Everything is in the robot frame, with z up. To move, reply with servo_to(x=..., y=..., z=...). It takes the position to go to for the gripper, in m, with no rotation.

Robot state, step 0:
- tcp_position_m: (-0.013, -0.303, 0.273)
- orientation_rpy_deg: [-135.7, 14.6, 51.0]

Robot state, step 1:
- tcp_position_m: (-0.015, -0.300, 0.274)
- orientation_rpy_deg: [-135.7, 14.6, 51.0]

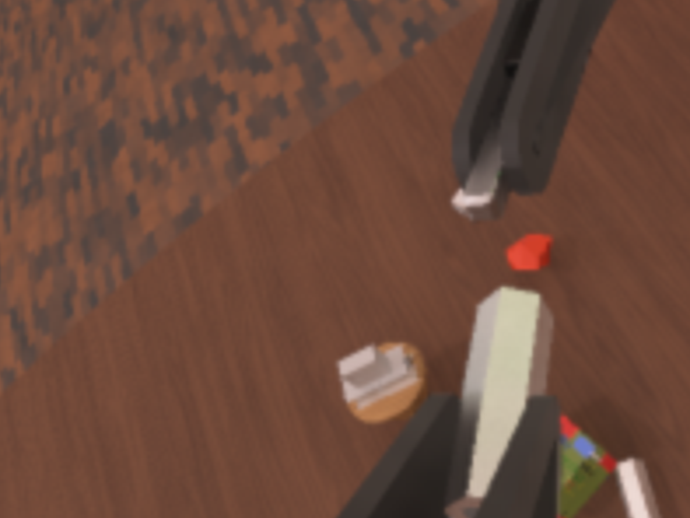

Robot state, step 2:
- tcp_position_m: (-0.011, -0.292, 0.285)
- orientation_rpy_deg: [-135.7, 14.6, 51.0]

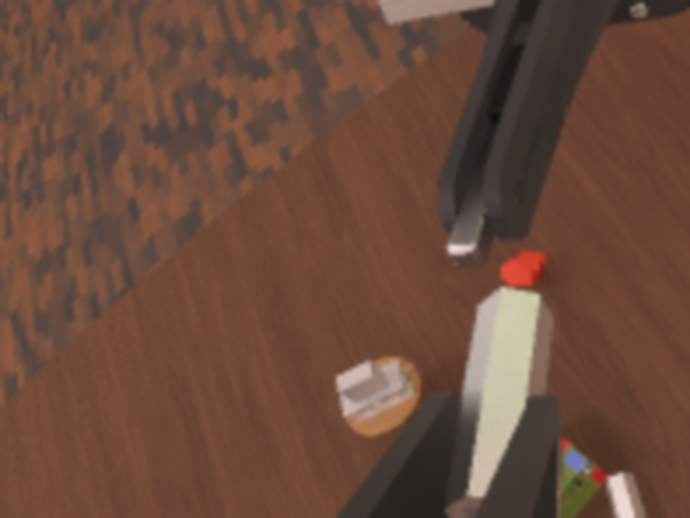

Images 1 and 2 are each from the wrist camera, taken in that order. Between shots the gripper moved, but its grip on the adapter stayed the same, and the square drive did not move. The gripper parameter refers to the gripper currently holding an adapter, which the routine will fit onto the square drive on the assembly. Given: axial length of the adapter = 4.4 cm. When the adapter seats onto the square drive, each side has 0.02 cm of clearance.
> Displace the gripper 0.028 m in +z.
servo_to(x=-0.011, y=-0.292, z=0.313)

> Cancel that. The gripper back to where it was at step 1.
servo_to(x=-0.015, y=-0.300, z=0.274)
